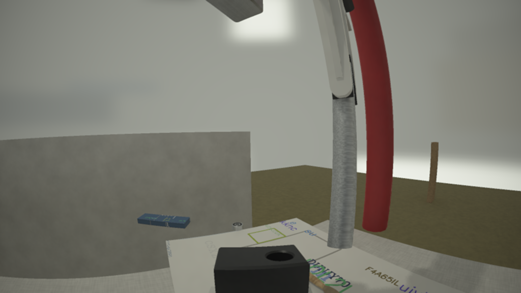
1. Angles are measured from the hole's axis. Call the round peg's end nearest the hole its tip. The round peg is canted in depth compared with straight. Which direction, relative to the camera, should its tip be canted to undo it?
Away from the camera
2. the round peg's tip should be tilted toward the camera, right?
no
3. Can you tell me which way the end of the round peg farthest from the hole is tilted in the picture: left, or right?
Right
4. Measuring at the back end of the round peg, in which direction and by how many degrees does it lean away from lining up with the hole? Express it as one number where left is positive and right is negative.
-3.9°
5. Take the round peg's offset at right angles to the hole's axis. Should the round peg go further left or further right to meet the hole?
left
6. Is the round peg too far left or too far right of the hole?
right
